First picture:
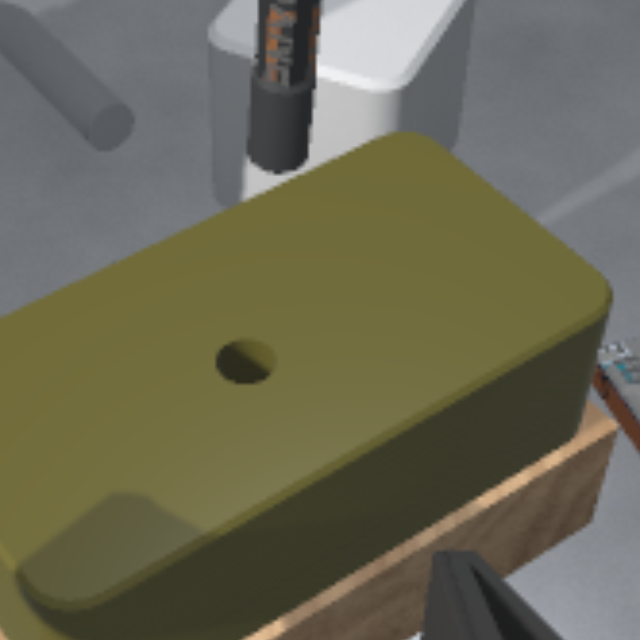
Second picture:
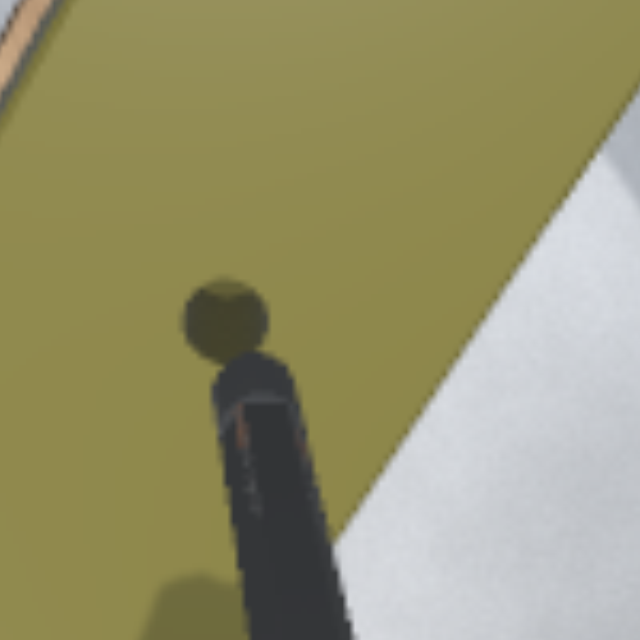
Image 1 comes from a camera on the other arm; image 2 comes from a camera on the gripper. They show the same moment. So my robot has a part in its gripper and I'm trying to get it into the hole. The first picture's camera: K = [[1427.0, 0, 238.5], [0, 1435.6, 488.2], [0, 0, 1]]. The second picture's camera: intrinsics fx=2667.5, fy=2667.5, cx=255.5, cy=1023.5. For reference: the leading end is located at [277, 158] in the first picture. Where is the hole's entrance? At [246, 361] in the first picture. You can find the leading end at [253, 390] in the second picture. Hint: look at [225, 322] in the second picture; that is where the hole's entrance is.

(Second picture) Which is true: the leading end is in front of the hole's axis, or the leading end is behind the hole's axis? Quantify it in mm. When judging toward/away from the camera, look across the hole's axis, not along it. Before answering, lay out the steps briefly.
The second picture: leading end at [253, 390], hole at [225, 322]
The first picture: leading end at [277, 158], hole at [246, 361]
Let g be the gap along the axis, d the offset away from the second picture's camera, and s the offset to the right in the second picture
s ≈ 2.8 mm
In the second picture it looks 6.0 mm out along the axis: 0.3 g + 0.96 d - 0.02 s = 6.0
In the first picture it looks 25.5 mm out along the axis: 0.69 g - 0.66 d - 0.31 s = 25.5
Solving: g = 34.1 mm, d = -4.3 mm
Answer: in front, 4.3 mm
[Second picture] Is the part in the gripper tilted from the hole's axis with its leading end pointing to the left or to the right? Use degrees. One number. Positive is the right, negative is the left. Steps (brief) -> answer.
Leading end at [253, 390]
50 mm back along its center line: [293, 597]
If it were straight, that would be at [252, 604]
The difference has a component of 40.9 px to the right
At about 13.11 px/mm, that's 40.9 / 13.11 = 3.1 mm
Its tail end leans asin(3.1 / 50) = 4° that way, so its leading end points to the left
Answer: -4
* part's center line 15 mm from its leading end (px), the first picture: [285, 58]
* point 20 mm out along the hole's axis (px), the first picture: [244, 257]
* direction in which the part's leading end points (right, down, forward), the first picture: [-0.05, 0.61, 0.79]
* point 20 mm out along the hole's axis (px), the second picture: [223, 384]
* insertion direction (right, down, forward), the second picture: [0.00, -0.53, 0.85]
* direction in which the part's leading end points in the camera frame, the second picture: [-0.06, -0.52, 0.85]
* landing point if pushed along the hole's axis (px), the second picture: [253, 281]
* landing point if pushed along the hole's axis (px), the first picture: [275, 347]
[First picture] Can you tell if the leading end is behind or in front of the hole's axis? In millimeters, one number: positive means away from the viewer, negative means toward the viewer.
2.7
